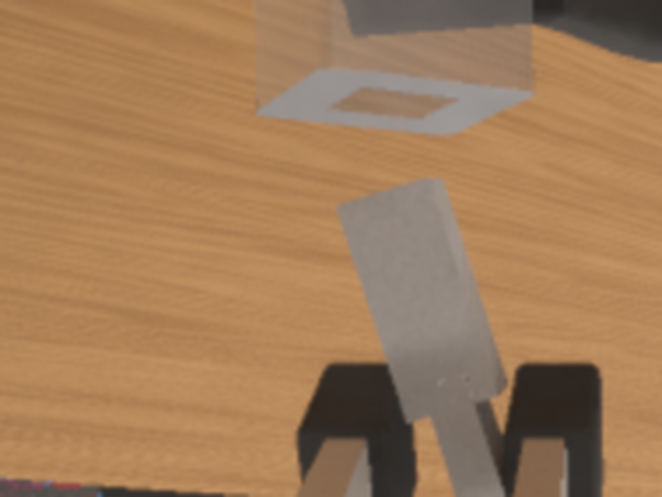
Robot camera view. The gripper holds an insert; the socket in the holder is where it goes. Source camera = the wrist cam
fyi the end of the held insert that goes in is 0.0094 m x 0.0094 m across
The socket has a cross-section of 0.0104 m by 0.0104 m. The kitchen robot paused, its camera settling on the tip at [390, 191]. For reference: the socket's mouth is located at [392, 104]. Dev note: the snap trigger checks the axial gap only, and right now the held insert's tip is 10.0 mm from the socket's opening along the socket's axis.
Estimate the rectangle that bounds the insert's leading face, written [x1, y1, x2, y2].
[338, 177, 439, 204]
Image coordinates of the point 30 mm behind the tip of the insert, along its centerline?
[483, 477]
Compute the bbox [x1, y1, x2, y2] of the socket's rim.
[326, 87, 459, 119]
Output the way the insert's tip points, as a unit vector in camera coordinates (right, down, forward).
[-0.29, -0.95, -0.14]
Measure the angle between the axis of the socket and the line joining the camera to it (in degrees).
77°
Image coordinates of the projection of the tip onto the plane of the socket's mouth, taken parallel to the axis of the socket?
[389, 91]
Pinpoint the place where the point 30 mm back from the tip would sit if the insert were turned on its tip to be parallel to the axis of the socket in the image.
[394, 495]
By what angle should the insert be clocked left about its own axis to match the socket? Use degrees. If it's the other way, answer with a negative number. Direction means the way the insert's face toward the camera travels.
-33
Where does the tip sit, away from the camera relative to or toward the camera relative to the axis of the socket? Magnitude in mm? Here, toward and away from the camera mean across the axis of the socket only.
toward, 5.5 mm
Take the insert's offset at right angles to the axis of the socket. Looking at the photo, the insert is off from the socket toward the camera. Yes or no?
Yes
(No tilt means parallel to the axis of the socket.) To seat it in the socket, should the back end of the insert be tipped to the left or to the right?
left
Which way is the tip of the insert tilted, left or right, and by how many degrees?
Left, 17 degrees
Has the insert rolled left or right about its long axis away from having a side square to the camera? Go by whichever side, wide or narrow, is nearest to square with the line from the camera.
left
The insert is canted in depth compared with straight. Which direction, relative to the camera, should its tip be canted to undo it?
Away from the camera
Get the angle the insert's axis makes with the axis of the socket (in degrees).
19°
